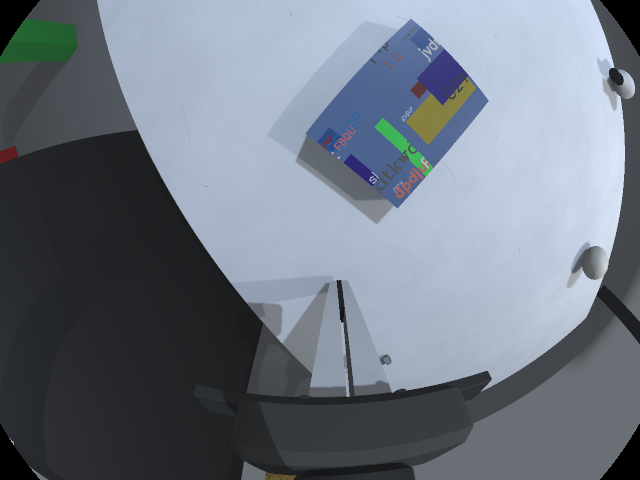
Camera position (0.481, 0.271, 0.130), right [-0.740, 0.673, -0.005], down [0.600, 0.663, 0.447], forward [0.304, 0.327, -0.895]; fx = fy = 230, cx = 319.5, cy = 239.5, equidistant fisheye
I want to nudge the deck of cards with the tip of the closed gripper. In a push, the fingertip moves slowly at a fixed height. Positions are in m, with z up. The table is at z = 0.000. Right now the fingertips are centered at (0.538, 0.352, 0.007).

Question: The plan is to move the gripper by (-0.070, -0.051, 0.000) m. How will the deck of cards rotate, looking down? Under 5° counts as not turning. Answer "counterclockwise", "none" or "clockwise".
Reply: none
